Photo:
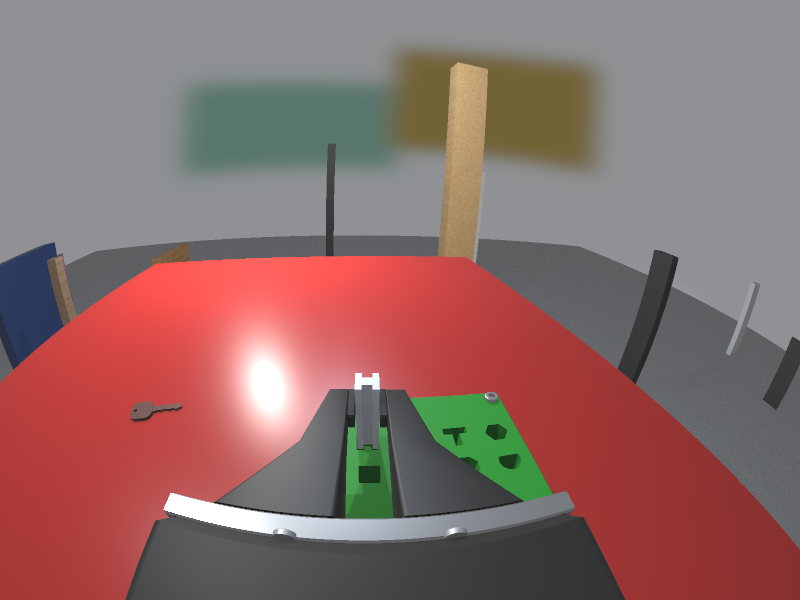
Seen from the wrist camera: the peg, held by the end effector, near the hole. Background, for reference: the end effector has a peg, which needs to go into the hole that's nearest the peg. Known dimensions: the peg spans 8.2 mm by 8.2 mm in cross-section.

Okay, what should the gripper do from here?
Tilt the peg's top 6 deg away from the camera, pivoting on its tip. Then slide it straight in.

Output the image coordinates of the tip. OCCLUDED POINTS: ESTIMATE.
(368, 440)

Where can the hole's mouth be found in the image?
(368, 441)

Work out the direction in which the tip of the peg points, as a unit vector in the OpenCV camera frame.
[-0.06, 0.88, 0.47]

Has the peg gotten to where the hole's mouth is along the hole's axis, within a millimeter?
yes

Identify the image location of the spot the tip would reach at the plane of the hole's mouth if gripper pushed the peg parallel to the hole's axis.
(368, 441)
